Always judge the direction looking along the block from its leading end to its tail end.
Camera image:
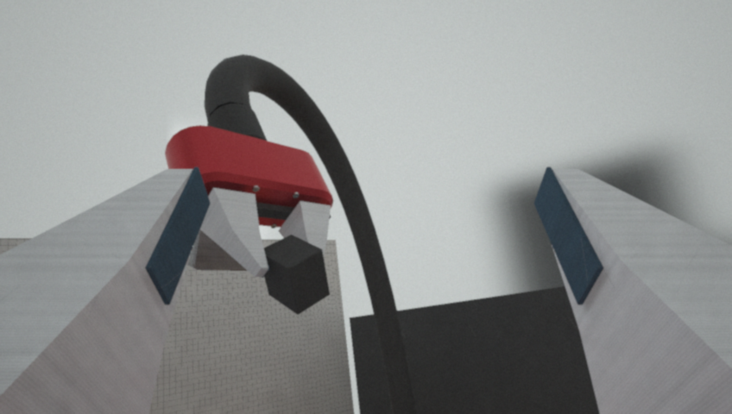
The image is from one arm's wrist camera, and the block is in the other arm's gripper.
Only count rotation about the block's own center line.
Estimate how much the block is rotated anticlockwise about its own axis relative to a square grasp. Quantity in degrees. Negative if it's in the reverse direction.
28
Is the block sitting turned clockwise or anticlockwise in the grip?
anticlockwise
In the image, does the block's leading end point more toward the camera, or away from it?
toward
